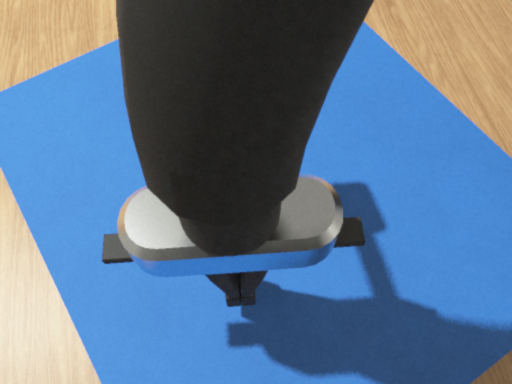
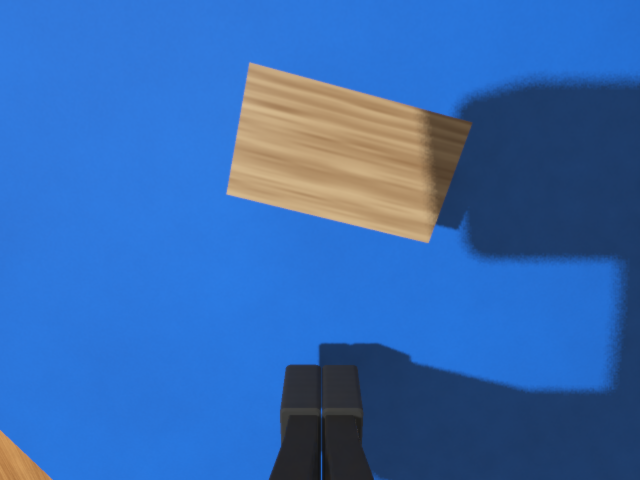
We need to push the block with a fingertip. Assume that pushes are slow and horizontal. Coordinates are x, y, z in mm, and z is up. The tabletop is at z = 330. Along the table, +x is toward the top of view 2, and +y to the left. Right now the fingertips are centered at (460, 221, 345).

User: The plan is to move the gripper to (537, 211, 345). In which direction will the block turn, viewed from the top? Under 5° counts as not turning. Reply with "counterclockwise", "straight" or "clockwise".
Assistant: counterclockwise
